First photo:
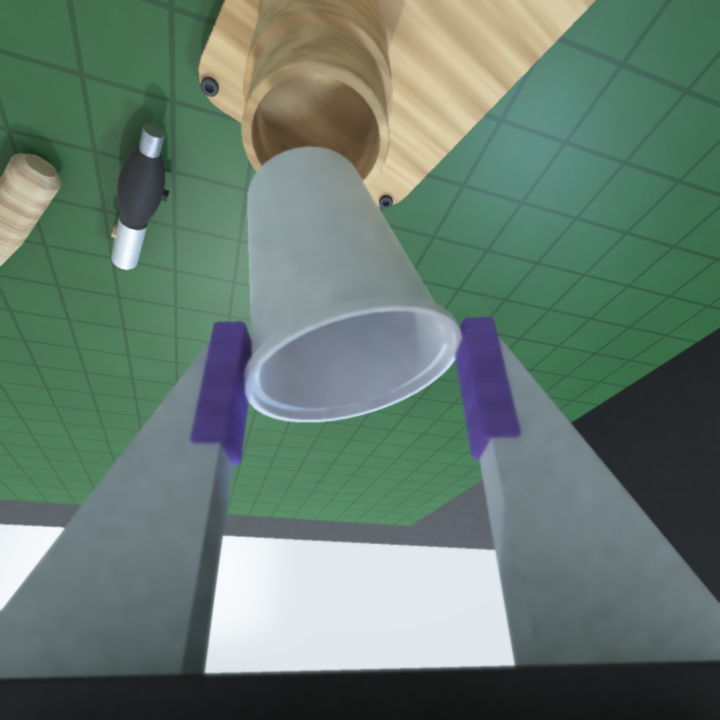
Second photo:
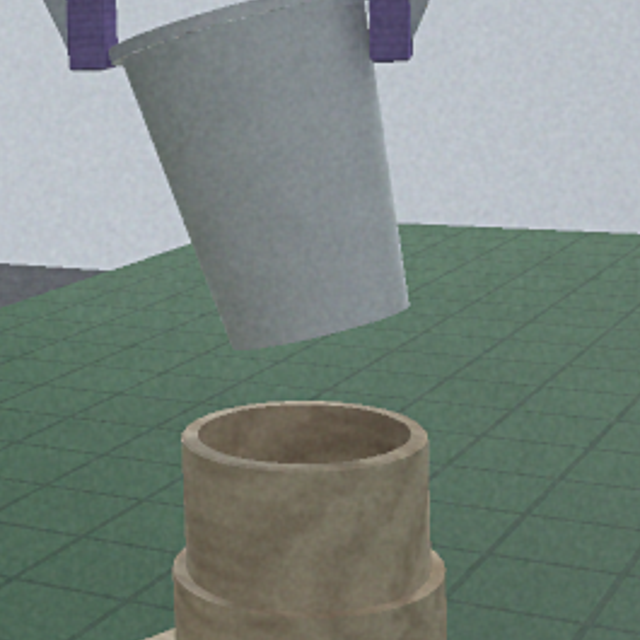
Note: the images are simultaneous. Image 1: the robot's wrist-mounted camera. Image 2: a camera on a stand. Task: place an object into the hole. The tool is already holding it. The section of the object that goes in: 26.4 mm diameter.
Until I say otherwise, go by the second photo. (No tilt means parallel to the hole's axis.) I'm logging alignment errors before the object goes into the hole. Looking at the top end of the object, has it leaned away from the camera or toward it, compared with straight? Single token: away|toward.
away
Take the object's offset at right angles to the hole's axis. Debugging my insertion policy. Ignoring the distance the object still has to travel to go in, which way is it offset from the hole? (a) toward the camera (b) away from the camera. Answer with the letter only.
b
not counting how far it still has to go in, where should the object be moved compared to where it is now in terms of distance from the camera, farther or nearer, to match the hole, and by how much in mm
nearer, 4.5 mm
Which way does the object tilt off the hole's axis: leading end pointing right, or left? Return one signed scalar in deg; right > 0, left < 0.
13
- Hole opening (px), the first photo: (316, 143)
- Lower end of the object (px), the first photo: (305, 198)
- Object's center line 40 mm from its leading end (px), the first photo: (347, 342)
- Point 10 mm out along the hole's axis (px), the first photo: (315, 167)
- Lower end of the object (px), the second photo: (320, 326)
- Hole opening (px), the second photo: (303, 432)
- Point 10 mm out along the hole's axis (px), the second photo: (301, 364)
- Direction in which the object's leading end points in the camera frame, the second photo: [0.25, 0.97, -0.06]
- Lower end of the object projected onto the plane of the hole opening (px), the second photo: (322, 423)
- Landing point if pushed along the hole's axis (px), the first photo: (308, 161)
